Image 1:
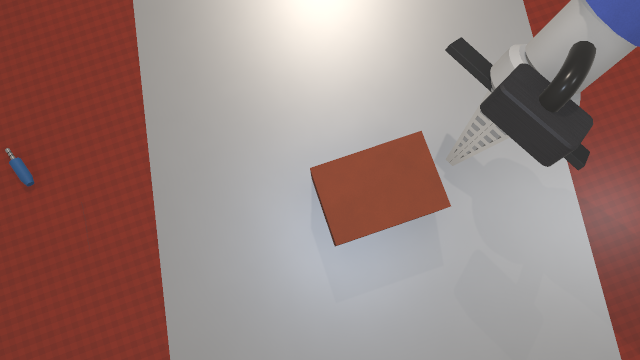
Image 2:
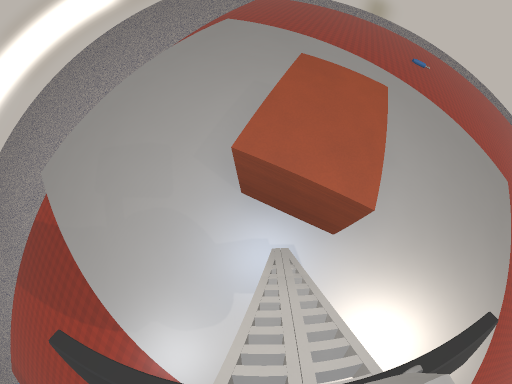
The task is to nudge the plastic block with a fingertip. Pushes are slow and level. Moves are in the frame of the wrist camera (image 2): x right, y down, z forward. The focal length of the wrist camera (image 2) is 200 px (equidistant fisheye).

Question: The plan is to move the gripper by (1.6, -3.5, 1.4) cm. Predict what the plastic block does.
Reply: It slides along with almost no turn.
